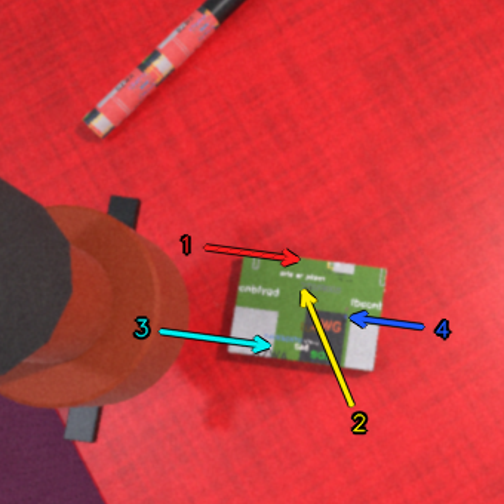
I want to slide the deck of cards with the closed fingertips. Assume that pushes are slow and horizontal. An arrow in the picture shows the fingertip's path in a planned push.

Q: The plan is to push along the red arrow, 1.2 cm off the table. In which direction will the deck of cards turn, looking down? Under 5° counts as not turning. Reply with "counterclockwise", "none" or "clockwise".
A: clockwise
